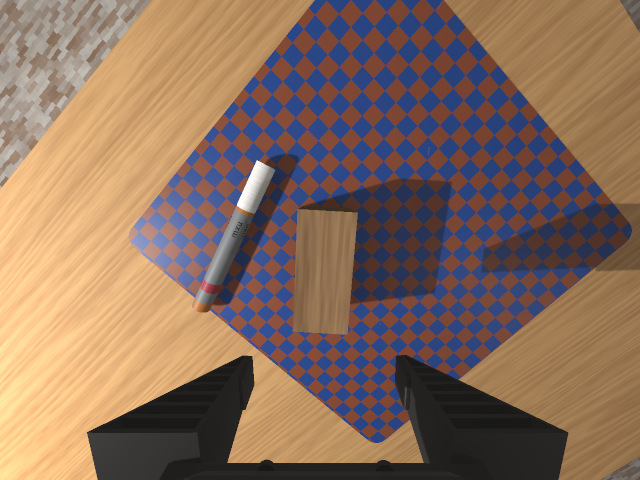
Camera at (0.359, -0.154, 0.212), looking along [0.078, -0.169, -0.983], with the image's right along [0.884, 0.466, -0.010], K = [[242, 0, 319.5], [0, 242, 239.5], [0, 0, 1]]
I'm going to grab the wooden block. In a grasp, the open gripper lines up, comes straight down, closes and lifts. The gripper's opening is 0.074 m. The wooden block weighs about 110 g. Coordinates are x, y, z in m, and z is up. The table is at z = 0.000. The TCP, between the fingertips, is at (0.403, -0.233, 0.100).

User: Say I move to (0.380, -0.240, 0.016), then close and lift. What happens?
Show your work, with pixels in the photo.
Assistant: Open fingertips: (254, 295) and (339, 294)
Their height above the table: 0.016 m
Way in: a finger hits the wooden block at (345, 302).
Answer: A finger hits the wooden block on the way in.
